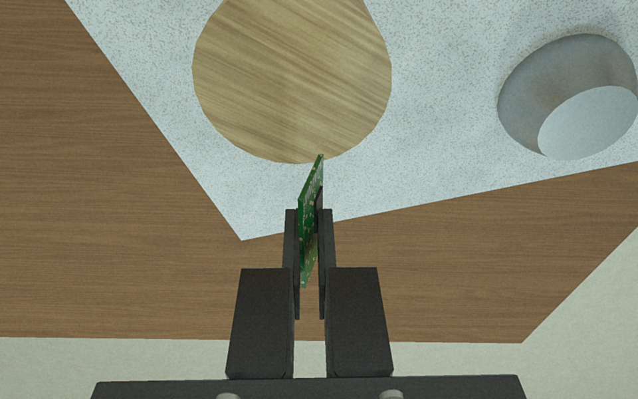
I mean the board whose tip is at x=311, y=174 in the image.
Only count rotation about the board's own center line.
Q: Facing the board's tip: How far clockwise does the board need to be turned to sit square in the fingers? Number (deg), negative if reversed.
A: -16
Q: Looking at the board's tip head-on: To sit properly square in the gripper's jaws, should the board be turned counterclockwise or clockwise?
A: Counterclockwise
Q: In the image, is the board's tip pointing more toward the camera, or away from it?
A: Toward
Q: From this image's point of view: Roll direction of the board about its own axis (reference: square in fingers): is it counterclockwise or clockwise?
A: Clockwise
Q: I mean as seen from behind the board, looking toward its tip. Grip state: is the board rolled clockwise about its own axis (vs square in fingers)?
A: No
